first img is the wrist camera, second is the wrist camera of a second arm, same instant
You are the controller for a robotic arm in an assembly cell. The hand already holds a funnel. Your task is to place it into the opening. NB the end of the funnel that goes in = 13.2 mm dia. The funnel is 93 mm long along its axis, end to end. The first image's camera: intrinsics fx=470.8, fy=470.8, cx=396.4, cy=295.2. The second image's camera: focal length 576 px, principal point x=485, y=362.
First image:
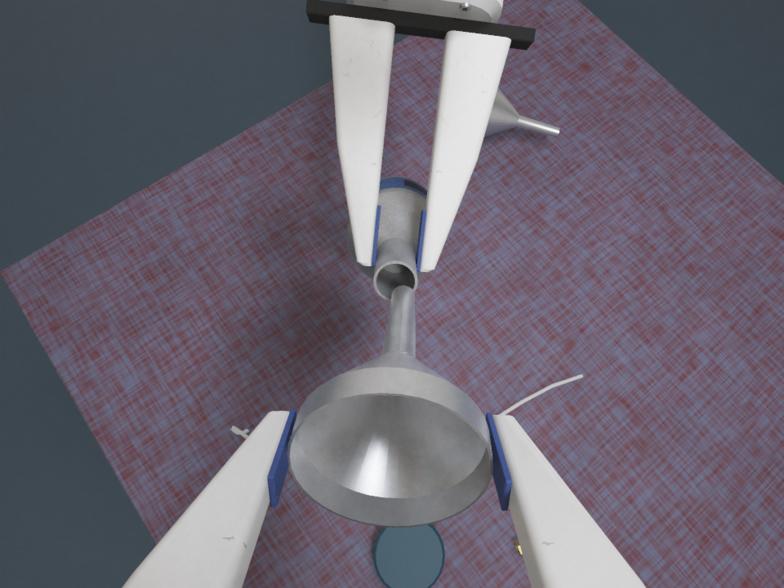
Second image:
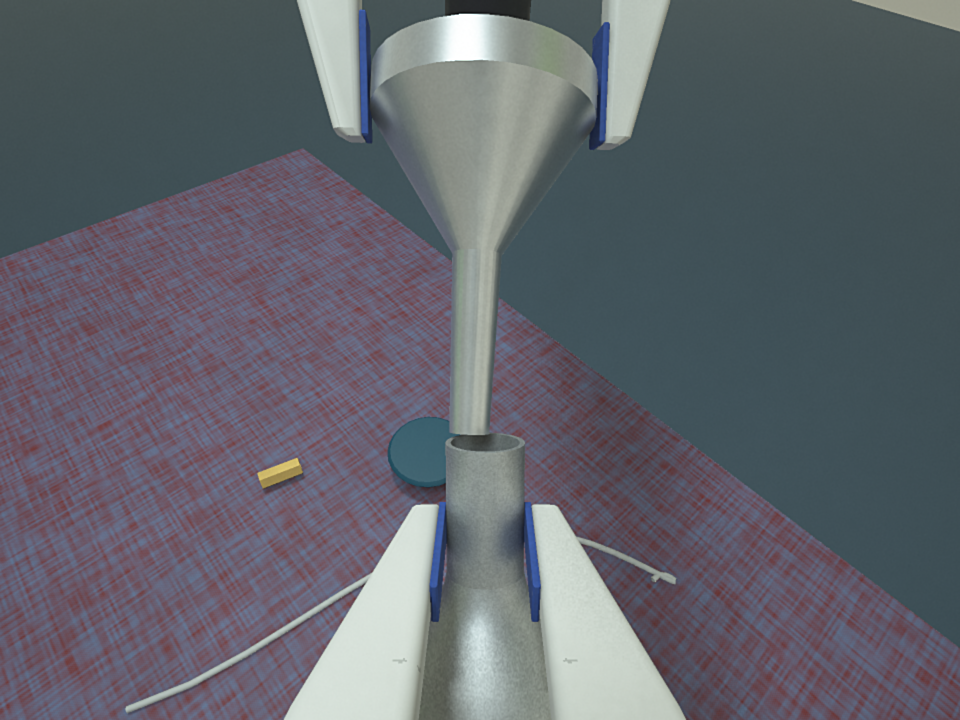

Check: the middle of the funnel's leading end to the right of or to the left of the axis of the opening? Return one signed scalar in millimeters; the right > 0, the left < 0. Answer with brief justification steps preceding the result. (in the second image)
Tip at x=469, y=432, opening at x=485, y=442
Gap along the axis ≈ 1.0 mm
Pushed straight in, it lands at x=469, y=436
Its miss has a component of 16.0 px to the left
Scale that way ≈ 3.87 px/mm
Offset = 16.0 / 3.87 = 4.1 mm
So: -4.1
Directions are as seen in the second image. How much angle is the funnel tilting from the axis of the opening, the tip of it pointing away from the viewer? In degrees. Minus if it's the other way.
-8
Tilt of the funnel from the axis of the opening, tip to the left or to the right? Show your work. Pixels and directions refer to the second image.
Tip at x=469, y=432
50 mm back along its center line: x=477, y=244
If it were straight, that would be at x=468, y=239
The difference has a component of 8.7 px to the right
At about 3.85 px/mm, that's 8.7 / 3.85 = 2.3 mm
Its rear end leans asin(2.3 / 50) = 3° that way, so its tip points to the left
So: Left
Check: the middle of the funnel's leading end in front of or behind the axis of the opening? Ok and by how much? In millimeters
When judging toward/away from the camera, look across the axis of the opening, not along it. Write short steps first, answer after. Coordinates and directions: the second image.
The second image: tip at x=469, y=432, opening at x=485, y=442
The first image: tip at x=403, y=295, opening at x=395, y=281
Let g be the gap along the axis, d the offset away from the second image's camera, and s the offset to the right in the second image
s ≈ -4.1 mm
In the second image it looks 2.4 mm out along the axis: 0.97 g + 0.25 d = 2.4
In the first image it looks 6.2 mm out along the axis: 0.39 g + 0.92 d - 0.09 s = 6.2
Solving: g = 0.9 mm, d = 5.9 mm
So: 5.9 mm behind
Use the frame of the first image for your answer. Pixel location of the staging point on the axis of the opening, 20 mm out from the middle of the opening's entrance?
x=395, y=300
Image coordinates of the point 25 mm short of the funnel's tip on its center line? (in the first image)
x=400, y=328
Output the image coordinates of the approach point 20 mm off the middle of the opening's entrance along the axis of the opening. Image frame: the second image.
x=485, y=363
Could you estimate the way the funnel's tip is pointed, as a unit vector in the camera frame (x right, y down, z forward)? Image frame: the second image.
[-0.04, 1.00, -0.03]
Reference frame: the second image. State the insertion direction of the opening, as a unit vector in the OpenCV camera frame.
[0.00, 0.99, 0.12]
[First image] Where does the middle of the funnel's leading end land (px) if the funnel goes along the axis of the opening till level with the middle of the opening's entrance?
x=403, y=294
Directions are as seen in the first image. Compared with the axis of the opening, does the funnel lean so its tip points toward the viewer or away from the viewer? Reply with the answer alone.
Toward
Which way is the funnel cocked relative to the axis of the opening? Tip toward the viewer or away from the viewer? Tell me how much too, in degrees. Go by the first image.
8° toward
